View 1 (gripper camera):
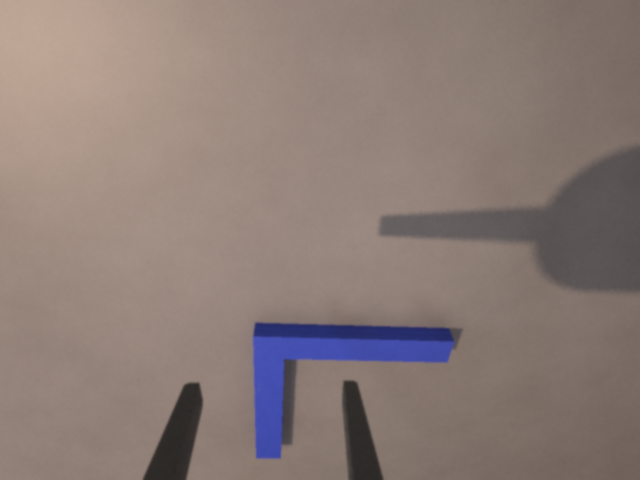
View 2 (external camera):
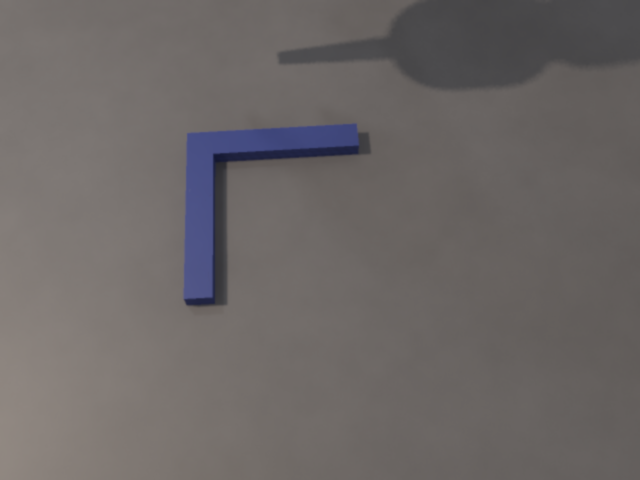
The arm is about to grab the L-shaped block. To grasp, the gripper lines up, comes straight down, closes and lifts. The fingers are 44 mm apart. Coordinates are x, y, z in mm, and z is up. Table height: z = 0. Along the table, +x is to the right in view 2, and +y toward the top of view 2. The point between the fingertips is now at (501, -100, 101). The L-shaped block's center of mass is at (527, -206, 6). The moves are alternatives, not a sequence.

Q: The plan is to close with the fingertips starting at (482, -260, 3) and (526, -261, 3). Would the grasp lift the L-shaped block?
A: Yes

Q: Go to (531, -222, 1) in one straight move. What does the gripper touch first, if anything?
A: The L-shaped block

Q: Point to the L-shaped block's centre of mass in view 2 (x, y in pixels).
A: (239, 181)

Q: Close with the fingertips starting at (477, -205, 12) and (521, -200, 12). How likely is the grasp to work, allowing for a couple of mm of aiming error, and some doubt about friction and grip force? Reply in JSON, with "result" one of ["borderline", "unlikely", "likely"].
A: {"result": "borderline"}

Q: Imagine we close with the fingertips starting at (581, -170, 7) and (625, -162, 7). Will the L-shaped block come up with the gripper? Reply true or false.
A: false

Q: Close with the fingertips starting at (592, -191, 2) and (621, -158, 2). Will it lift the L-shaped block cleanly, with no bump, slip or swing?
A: No.

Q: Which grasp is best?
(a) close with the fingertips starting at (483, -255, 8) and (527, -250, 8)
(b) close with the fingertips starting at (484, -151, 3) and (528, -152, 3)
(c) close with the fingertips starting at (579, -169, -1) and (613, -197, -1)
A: (a)

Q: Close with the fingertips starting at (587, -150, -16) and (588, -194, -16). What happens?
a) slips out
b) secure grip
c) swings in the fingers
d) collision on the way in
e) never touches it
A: d
